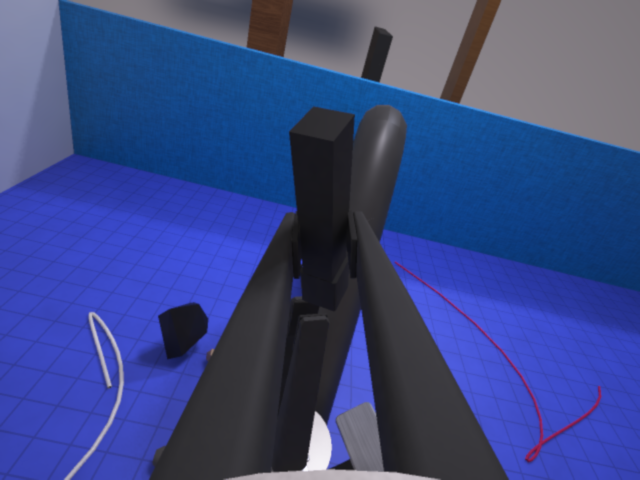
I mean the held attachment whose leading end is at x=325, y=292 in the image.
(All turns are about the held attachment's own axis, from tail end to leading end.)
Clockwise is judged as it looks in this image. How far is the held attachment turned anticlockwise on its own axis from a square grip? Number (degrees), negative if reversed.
-24.3

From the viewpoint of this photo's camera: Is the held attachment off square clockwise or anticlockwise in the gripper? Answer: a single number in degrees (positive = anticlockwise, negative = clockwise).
-24.3

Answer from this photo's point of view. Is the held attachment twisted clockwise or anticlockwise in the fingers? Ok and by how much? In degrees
24.3 degrees clockwise

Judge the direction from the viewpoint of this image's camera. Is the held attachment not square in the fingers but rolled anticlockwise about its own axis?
no
